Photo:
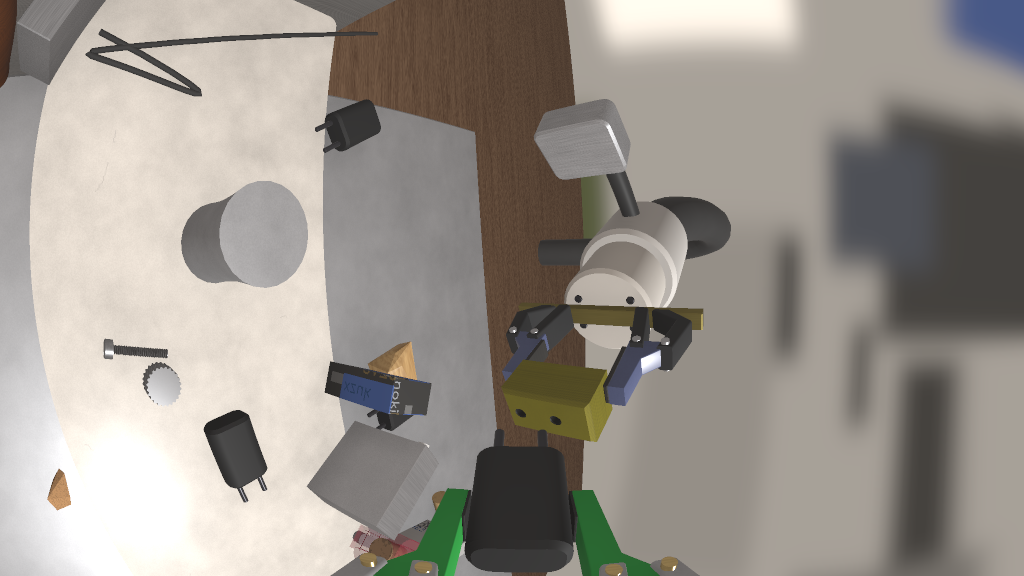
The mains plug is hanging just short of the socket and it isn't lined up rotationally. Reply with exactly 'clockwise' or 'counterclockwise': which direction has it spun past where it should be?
clockwise
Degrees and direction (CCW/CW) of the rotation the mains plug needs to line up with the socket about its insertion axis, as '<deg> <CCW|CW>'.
14 CCW
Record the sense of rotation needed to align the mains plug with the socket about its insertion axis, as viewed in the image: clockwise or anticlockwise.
anticlockwise
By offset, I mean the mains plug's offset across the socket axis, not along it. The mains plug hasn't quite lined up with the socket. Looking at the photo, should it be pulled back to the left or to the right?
It should be pulled back to the right.
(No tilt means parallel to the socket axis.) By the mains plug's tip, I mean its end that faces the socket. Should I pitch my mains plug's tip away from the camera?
No.
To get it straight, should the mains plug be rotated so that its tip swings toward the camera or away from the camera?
Toward the camera
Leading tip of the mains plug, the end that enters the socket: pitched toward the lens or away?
Away
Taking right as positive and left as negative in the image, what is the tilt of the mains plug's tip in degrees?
-22°
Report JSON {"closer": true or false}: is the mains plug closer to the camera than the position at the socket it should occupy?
{"closer": true}
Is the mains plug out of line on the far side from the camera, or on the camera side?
On the camera side, 1.5 mm.
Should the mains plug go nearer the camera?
No
